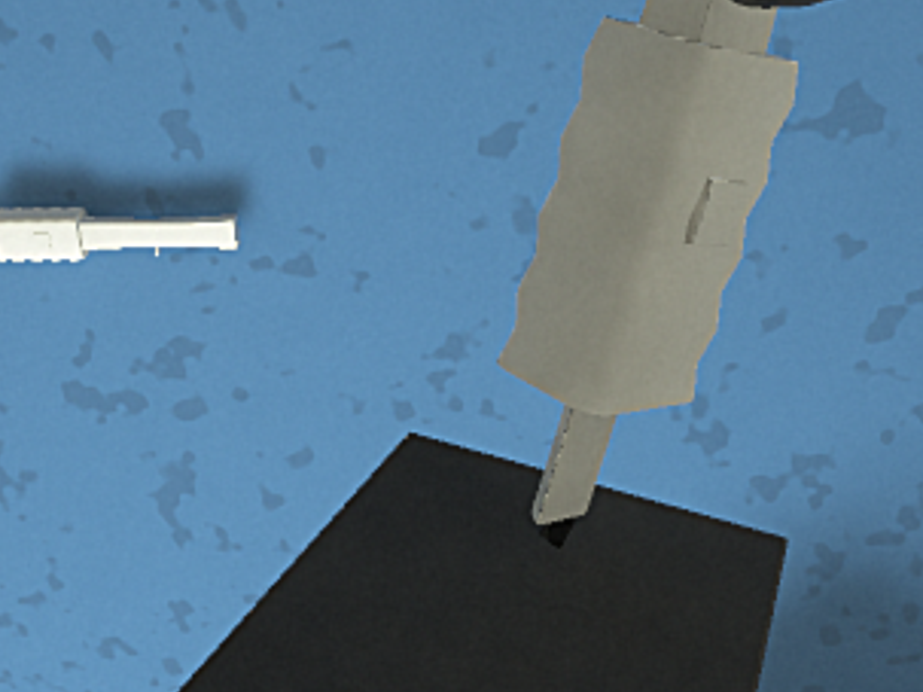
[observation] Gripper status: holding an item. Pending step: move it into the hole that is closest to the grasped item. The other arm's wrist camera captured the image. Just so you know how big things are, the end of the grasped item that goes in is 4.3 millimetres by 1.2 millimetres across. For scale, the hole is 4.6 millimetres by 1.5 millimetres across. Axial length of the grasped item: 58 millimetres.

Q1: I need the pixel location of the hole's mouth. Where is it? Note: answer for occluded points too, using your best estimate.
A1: (558, 525)
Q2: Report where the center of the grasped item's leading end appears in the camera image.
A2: (554, 514)
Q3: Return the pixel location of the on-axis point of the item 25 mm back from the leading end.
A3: (694, 63)
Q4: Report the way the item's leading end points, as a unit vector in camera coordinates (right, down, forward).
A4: [-0.23, 0.92, 0.31]
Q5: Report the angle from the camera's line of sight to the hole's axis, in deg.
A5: 59 deg
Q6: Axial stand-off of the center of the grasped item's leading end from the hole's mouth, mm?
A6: 1.8 mm
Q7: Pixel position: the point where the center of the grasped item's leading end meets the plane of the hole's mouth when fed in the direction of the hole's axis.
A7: (549, 541)
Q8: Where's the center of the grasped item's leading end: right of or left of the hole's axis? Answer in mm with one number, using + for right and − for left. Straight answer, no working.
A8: -0.3
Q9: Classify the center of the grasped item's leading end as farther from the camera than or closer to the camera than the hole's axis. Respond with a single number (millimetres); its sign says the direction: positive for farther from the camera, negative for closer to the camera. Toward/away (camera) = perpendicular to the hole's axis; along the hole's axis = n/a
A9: -1.9
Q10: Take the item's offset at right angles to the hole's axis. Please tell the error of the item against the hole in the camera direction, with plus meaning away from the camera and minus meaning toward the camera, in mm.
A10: -1.9 mm
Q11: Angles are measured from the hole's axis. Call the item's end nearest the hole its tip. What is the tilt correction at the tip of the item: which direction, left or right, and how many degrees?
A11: Right, 6°
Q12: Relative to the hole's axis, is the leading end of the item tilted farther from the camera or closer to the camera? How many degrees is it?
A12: closer, 6 deg
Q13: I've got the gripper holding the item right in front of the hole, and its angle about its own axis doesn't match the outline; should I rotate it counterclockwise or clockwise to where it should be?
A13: Rotate it 27° counterclockwise.
